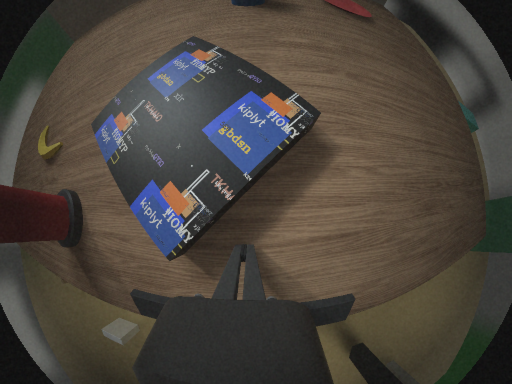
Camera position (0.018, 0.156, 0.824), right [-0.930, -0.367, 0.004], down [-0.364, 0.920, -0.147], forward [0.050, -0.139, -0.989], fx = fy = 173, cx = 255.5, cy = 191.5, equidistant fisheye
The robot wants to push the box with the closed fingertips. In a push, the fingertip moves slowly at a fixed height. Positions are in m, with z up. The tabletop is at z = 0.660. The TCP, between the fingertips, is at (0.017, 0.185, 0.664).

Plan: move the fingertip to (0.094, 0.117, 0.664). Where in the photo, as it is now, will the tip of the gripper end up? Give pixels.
(200, 153)

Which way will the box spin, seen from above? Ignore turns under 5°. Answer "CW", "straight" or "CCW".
straight

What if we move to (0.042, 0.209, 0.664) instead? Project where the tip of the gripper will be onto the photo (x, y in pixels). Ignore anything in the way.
(211, 259)

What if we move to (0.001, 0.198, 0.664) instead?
(256, 265)

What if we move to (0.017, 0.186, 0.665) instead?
(244, 248)

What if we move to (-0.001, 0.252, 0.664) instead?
(238, 311)
